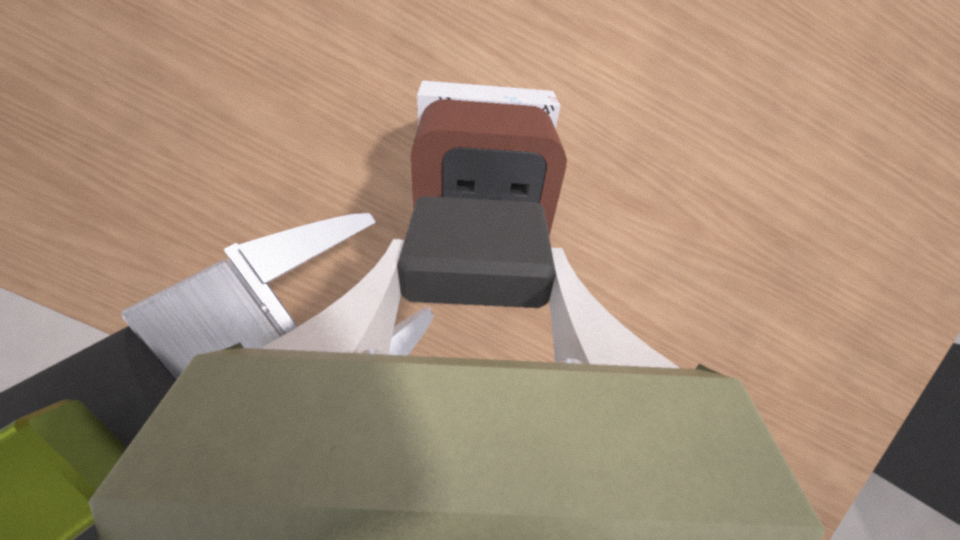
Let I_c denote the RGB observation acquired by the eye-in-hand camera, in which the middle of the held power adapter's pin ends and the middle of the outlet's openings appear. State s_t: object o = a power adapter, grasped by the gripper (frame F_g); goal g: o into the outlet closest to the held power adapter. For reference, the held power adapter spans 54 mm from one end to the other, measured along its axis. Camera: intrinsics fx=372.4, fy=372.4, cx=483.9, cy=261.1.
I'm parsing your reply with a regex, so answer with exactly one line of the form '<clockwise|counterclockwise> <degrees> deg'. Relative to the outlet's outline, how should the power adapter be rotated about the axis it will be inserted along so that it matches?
clockwise 2 deg
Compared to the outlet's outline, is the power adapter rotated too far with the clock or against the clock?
against
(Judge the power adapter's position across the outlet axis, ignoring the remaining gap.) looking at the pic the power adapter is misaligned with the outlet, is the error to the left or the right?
to the left
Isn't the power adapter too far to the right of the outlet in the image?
No
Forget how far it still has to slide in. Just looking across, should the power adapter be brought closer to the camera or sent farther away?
closer
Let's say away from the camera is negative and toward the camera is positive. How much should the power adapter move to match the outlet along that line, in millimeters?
+1 mm
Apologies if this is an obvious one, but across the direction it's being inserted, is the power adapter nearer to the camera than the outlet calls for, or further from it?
further
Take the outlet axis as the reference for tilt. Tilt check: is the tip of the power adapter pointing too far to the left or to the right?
right
